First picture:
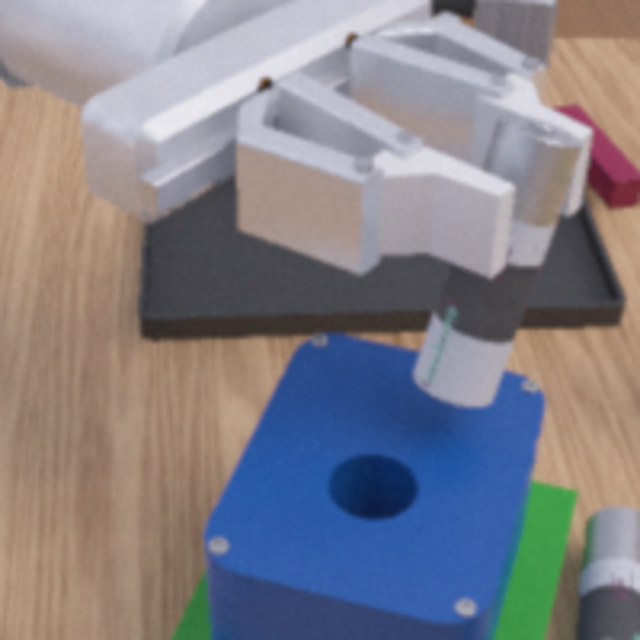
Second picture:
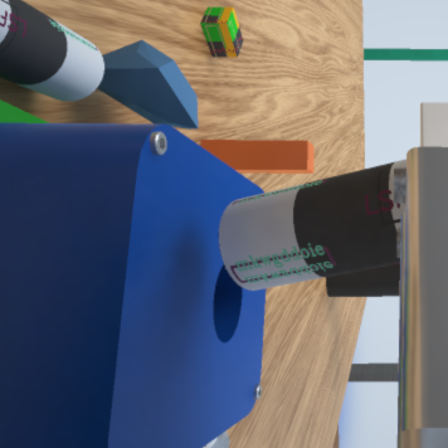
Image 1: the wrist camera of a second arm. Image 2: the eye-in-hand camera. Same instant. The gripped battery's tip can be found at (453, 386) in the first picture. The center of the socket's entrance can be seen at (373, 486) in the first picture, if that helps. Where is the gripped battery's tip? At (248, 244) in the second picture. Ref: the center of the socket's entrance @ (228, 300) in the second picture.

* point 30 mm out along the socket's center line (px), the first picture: (379, 396)
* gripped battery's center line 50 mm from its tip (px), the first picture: (515, 205)
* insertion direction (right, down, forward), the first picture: [-0.03, 0.73, 0.69]
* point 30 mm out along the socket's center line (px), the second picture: (339, 299)
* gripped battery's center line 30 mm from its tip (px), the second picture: (368, 218)
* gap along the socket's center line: 12.9 mm
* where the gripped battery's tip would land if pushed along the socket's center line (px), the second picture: (190, 244)
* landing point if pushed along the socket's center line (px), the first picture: (448, 423)

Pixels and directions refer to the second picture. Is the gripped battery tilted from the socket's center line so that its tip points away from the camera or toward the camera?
away

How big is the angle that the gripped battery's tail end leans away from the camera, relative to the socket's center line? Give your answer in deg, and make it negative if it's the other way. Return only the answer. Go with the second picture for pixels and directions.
-19

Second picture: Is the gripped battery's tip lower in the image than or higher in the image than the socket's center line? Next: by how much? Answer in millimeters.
higher, 13.7 mm

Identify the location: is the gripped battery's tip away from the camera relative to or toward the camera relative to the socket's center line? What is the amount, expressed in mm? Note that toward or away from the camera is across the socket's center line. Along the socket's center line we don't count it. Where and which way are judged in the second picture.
toward, 27.2 mm

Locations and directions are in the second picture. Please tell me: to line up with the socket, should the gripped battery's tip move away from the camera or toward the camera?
away
